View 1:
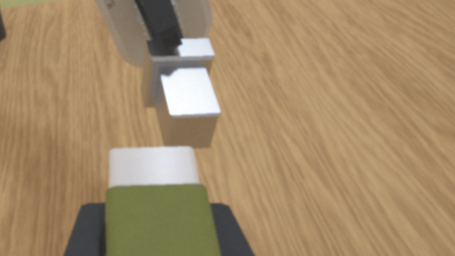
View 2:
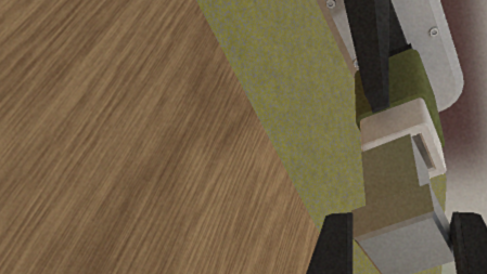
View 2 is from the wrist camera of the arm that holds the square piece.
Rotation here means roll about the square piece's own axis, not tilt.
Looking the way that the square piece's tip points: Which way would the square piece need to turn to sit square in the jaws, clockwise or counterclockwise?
Clockwise
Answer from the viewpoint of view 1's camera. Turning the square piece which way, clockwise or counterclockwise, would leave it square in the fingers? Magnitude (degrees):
Counterclockwise, 25°
